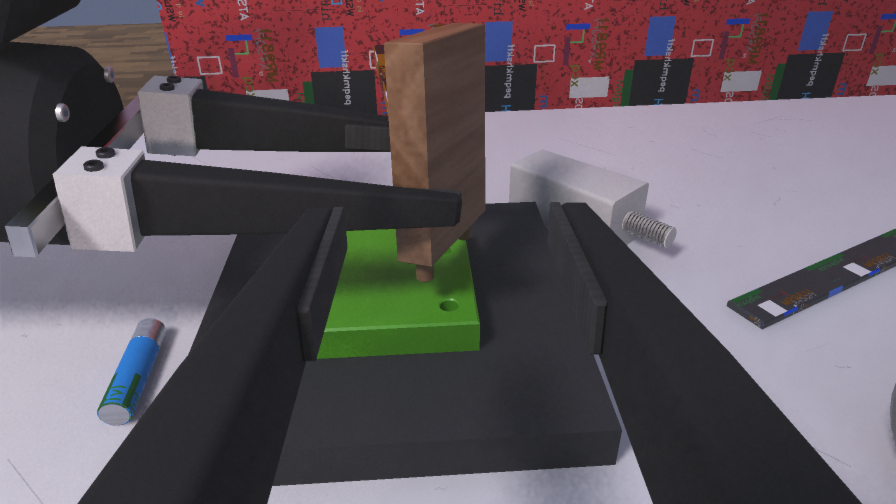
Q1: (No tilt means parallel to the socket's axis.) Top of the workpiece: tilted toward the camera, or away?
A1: Away
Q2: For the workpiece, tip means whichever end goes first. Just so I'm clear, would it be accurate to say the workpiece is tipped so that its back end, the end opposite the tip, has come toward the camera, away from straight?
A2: No
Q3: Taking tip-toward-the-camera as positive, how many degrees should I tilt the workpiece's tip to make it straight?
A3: -7 degrees
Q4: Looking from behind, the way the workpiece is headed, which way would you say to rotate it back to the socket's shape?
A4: Counterclockwise.
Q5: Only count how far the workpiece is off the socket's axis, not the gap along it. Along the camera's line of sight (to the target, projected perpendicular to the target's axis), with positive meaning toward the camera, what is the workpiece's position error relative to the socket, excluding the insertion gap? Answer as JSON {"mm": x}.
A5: {"mm": 2.3}
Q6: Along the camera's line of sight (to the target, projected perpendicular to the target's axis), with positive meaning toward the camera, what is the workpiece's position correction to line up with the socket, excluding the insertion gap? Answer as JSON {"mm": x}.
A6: {"mm": -2.3}
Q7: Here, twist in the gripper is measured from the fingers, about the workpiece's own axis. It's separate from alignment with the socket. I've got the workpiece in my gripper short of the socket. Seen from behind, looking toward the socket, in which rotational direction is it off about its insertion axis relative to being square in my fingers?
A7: Clockwise
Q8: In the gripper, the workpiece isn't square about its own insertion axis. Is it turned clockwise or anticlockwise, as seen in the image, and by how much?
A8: clockwise, 26°
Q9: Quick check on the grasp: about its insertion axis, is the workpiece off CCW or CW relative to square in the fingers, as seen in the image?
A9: CW
